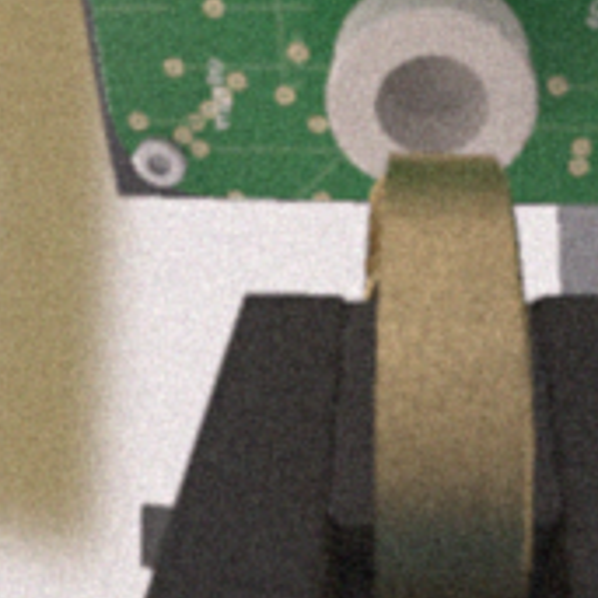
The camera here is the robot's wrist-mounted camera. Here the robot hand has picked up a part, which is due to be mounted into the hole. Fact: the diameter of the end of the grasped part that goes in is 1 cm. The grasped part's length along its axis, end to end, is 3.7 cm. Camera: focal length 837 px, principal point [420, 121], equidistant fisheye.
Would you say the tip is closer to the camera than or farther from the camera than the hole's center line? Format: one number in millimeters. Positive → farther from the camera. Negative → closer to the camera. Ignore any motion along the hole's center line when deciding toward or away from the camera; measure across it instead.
0.0
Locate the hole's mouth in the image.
[432, 106]
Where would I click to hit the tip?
[433, 202]
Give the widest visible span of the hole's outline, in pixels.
115 px
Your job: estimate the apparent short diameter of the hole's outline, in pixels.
100 px
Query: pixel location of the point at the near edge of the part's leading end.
[433, 150]
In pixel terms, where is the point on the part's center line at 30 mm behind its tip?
[443, 565]
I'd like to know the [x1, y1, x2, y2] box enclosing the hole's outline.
[375, 55, 489, 155]
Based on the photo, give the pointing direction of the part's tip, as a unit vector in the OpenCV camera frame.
[0.00, -0.53, 0.85]
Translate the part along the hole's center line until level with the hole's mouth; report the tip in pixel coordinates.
[432, 106]
